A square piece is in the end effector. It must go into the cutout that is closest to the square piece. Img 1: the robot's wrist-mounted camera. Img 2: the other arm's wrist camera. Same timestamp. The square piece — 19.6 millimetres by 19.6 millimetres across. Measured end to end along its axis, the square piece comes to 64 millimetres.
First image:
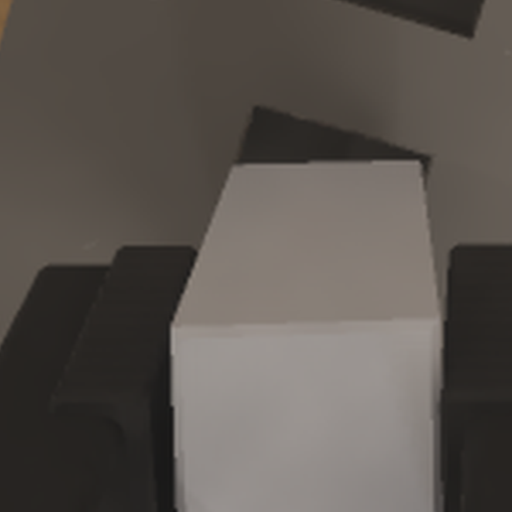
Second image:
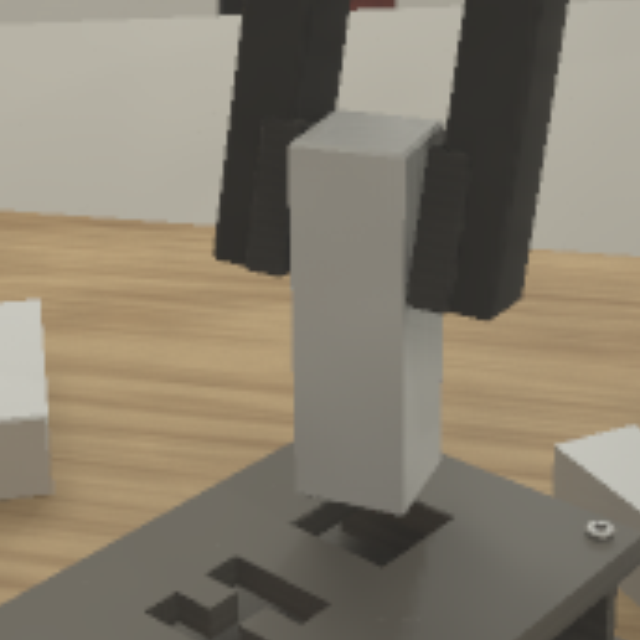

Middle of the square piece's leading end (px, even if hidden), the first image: [329, 252]
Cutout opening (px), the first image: [316, 217]
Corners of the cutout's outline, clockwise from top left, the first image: [254, 105], [430, 156], [377, 327], [202, 278]
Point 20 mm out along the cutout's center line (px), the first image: [310, 262]
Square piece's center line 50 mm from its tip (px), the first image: [314, 397]
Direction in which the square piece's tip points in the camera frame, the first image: [-0.07, -0.10, 0.99]
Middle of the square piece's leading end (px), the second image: [369, 479]
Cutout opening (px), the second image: [372, 520]
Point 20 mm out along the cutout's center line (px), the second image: [372, 417]
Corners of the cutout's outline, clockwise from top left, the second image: [292, 523], [364, 479], [453, 517], [382, 565]
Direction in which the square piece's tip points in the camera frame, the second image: [0.03, 0.95, 0.32]
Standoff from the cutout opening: 6.5 mm
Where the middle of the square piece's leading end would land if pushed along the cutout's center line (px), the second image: [369, 512]
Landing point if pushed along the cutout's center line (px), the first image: [330, 238]
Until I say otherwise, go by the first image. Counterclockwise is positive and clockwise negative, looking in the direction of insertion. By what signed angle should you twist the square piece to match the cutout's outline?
-17.9°
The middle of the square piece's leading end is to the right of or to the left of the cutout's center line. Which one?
Right
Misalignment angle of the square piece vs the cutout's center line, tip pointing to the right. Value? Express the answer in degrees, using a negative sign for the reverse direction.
-0.2
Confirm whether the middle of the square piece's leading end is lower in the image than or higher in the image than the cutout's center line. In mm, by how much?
Lower, 2.3 mm
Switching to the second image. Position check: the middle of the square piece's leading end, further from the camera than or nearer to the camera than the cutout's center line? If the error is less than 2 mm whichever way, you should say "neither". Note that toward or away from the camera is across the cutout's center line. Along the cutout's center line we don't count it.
Further
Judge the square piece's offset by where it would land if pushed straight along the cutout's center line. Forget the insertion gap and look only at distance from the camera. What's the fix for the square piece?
Move it toward the camera.
